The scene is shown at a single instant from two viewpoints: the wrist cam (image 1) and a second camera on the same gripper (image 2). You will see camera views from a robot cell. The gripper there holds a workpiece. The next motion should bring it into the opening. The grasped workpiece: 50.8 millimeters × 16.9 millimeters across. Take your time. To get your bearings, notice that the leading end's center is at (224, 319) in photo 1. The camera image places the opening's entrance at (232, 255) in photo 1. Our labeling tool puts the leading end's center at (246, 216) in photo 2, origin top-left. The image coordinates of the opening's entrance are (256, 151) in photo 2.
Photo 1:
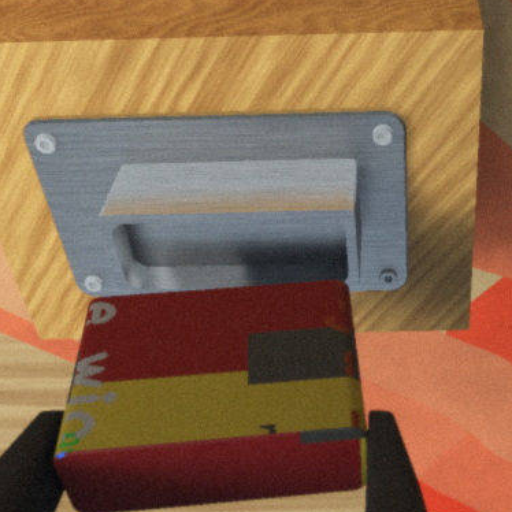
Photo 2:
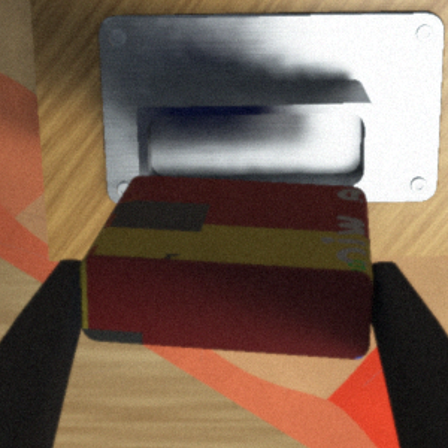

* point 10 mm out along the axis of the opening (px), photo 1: (226, 282)
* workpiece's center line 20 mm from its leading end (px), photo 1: (221, 390)
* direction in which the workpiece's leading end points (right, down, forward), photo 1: [-0.12, -0.68, 0.72]
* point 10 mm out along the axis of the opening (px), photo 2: (257, 166)
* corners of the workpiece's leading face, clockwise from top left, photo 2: (131, 175), (365, 187), (361, 258), (132, 244)
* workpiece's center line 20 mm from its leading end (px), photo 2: (235, 258)
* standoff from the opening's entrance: 27.9 mm
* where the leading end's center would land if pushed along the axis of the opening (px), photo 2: (244, 169)
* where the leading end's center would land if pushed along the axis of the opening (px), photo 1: (242, 238)
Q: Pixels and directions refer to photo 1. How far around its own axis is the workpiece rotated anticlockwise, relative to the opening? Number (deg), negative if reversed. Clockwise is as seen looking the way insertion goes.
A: -2
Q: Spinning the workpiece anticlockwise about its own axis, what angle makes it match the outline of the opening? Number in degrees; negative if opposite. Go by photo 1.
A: 2
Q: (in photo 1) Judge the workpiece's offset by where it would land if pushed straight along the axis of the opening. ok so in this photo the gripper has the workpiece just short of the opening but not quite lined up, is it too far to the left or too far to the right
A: too far to the right
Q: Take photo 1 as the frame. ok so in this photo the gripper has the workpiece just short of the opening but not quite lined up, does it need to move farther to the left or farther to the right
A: farther to the left
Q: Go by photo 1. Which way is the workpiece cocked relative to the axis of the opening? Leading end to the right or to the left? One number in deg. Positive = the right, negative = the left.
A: -6
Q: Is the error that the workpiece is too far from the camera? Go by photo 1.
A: No
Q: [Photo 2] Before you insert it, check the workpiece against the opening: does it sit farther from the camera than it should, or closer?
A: Farther
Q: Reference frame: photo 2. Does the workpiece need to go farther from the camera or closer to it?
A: Closer to the camera, by 4.5 mm.
